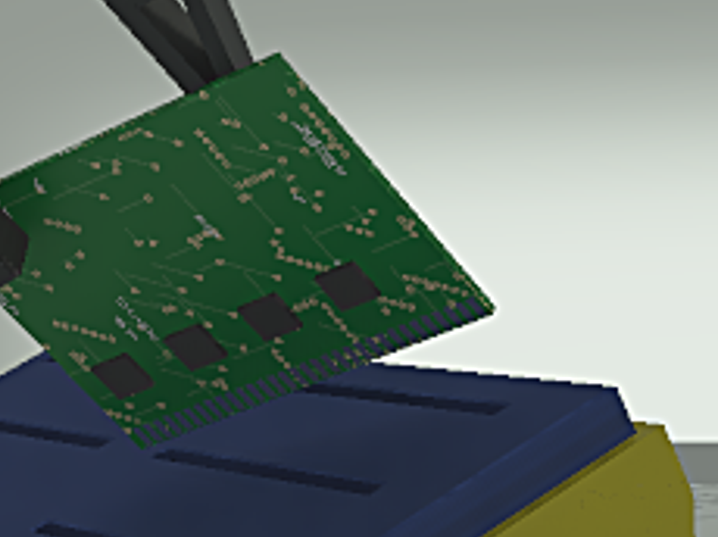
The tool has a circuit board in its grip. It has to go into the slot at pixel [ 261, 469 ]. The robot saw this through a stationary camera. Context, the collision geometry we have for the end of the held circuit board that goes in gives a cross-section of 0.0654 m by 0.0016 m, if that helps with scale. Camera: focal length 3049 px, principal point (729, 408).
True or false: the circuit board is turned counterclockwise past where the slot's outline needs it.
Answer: True
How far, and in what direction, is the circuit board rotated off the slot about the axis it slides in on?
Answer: 31 degrees counterclockwise
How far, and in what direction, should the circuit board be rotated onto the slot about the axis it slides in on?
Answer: 31 degrees clockwise
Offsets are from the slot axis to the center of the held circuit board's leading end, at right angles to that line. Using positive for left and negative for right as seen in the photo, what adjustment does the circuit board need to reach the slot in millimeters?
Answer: +11.8 mm
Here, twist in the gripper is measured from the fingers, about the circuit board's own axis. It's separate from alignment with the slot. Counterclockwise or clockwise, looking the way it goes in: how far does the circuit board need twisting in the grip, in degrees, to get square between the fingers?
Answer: counterclockwise, 16 degrees
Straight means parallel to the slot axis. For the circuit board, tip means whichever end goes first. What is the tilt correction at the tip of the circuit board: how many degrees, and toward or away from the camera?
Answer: 11° toward the camera
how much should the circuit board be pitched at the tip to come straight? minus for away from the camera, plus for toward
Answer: +11°
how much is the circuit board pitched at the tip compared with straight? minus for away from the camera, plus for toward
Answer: -11°
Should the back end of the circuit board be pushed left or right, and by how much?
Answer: Right, 16°
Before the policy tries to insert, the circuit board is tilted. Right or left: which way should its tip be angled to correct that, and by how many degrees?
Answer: Left, 16 degrees
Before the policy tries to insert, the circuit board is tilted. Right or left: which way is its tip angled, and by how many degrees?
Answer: Right, 16 degrees
